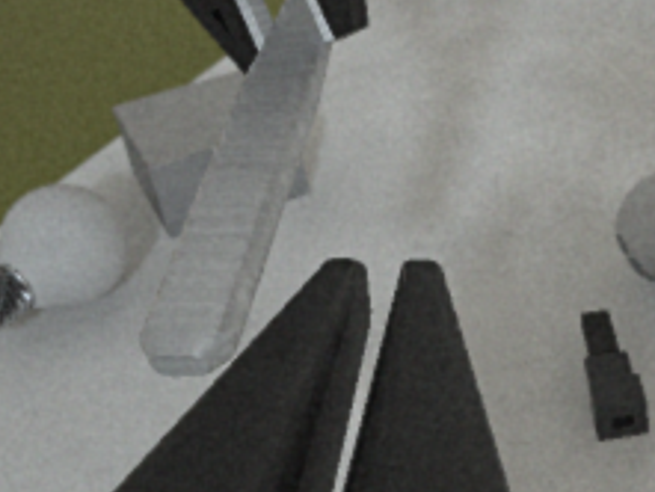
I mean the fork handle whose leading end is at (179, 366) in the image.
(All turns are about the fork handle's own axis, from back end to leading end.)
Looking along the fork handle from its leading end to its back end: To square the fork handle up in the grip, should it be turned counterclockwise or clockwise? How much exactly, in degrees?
counterclockwise, 24°

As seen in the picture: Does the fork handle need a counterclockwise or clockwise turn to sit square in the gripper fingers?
counterclockwise

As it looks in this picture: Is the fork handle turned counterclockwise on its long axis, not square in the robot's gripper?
no
